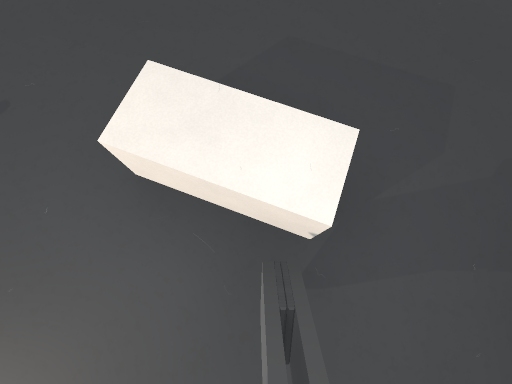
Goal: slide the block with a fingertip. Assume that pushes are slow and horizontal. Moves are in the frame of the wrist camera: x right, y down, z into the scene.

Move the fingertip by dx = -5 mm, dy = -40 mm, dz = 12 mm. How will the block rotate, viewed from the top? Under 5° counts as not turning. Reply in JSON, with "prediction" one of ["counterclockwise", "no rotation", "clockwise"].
{"prediction": "counterclockwise"}

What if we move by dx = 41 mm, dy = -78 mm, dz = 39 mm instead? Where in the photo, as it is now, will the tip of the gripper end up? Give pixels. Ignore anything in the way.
(352, 104)

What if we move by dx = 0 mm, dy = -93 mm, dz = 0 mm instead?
(278, 25)

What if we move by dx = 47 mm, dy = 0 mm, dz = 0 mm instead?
(410, 286)

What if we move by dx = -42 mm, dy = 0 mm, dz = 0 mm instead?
(160, 286)

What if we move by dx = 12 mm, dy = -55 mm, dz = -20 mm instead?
(328, 115)
